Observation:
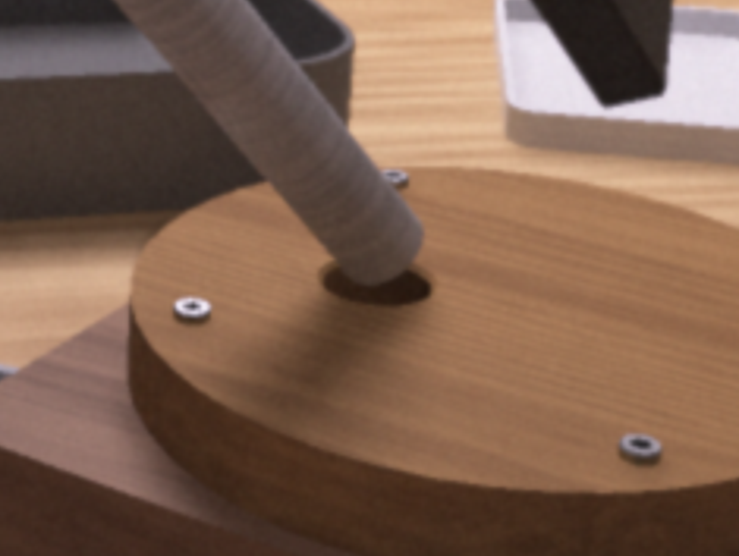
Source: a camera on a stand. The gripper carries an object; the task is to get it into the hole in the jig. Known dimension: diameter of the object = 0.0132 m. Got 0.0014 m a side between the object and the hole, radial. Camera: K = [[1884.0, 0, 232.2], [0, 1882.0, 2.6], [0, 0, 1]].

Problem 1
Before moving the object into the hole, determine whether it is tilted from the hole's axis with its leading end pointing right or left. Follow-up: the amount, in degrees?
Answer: right, 31°

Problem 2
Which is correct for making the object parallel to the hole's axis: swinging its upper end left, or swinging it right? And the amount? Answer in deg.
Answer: right, 31°

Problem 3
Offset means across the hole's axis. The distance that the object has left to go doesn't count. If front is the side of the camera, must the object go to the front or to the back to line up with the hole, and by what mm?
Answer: To the front, 2 mm.

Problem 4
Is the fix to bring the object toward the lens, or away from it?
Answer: Toward the lens, 2 mm.

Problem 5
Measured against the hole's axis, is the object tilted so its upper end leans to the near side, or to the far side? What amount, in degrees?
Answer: near side, 28°
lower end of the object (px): x=383, y=247
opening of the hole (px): x=377, y=280
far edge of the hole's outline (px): x=379, y=258
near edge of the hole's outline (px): x=375, y=303
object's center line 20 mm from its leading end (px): x=314, y=163
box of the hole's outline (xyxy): [322, 257, 432, 303]
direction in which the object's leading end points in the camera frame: [0.52, 0.66, 0.55]
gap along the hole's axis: 4 mm
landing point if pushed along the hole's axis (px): x=381, y=275
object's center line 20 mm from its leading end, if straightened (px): x=393, y=117
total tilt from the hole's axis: 41°
